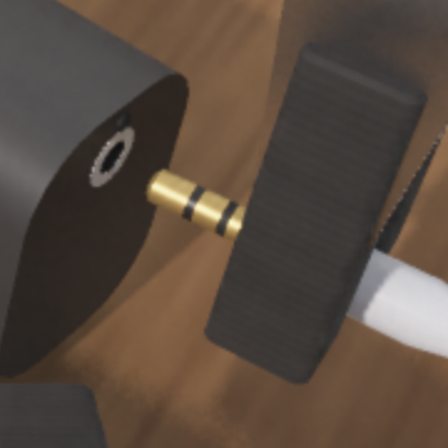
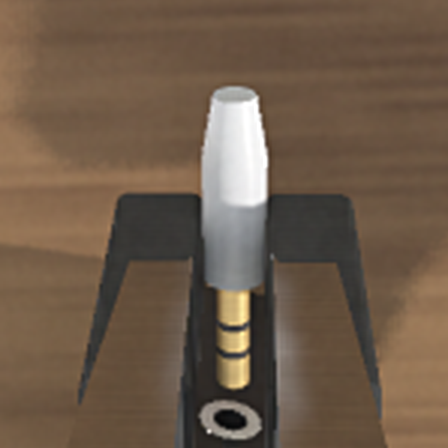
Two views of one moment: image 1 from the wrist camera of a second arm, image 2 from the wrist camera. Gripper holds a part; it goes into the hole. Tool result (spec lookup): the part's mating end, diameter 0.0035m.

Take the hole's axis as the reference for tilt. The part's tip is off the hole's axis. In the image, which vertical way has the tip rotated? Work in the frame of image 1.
Down

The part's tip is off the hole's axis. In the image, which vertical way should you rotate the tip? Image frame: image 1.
Up

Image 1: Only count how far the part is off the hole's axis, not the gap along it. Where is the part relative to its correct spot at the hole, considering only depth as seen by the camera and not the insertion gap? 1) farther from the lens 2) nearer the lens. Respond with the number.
1

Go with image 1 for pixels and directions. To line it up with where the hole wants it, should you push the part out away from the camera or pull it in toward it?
Pull in

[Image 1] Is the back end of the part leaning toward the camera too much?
No

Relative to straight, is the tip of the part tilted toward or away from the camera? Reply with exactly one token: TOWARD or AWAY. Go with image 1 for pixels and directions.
TOWARD
